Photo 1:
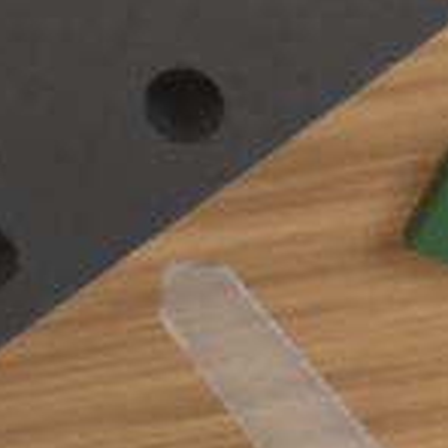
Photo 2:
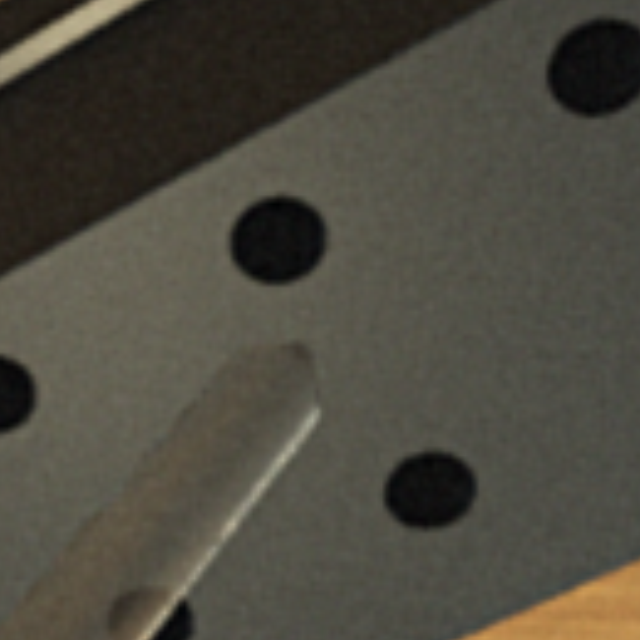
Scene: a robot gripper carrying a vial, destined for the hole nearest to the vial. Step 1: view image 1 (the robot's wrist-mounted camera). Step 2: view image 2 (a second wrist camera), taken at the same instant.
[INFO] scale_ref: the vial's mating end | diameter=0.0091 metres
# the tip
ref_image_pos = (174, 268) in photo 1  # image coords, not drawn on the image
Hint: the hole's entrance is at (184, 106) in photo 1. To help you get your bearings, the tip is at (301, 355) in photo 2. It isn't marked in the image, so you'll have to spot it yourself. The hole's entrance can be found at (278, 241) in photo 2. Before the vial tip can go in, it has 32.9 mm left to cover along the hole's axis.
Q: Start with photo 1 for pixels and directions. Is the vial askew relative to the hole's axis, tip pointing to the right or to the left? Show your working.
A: Tip at (174, 268)
30 mm back along its center line: (276, 397)
If it were straight, that would be at (158, 412)
The difference has a component of 116.6 px to the right
At about 10.41 px/mm, that's 116.6 / 10.41 = 11.2 mm
Its back end leans asin(11.2 / 30) = 22° that way, so its tip points to the left
Answer: Left
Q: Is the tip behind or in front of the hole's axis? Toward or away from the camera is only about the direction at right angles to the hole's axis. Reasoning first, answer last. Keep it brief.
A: Photo 1: tip at (174, 268), hole at (184, 106)
Photo 2: tip at (301, 355), hole at (278, 241)
Let g be the gap along the axis, d the offset away from photo 1's camera, and s the offset to the right in photo 1
s ≈ 0.9 mm
In photo 1 it looks 17.2 mm out along the axis: 0.39 g + 0.92 d = 17.2
In photo 2 it looks 10.0 mm out along the axis: 0.43 g - 0.83 d - 0.36 s = 10.0
Solving: g = 33.1 mm, d = 4.7 mm
Answer: Behind
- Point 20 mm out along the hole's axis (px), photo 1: (175, 176)
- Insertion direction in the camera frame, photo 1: [-0.09, -0.60, 0.79]
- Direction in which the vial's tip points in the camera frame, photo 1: [-0.46, -0.54, 0.70]
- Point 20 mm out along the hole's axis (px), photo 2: (287, 335)
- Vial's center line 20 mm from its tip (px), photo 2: (218, 455)
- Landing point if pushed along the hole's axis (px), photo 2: (284, 195)
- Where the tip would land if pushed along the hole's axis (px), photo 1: (187, 143)
